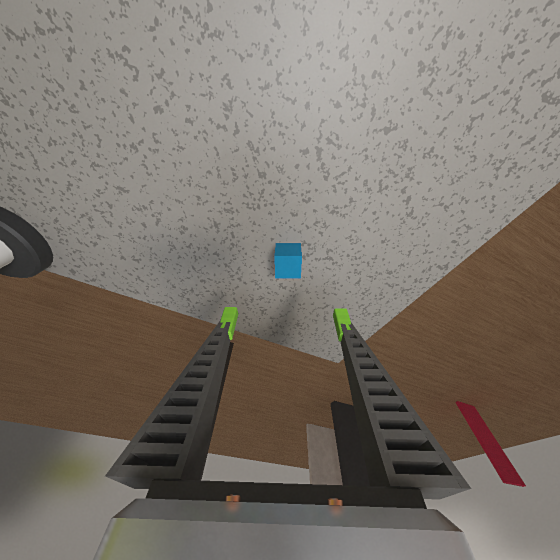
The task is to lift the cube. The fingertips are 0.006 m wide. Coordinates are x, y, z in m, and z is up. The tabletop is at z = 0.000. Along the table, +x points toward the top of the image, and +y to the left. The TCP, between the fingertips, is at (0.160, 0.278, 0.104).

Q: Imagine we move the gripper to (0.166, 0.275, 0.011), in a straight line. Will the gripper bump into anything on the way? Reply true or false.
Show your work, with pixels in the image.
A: Path of the gripper's tip: (285, 311) to (288, 246)
Height above the table: 0.104 m to 0.011 m
Nothing is in the way.
Answer: false

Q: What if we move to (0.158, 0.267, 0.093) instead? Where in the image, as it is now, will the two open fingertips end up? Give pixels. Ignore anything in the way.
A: (254, 302) and (344, 303)

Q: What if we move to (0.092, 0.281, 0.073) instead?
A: (248, 333) and (316, 334)

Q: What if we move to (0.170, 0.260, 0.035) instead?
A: (266, 254) and (340, 254)

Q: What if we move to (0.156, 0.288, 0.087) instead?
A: (230, 299) and (317, 300)
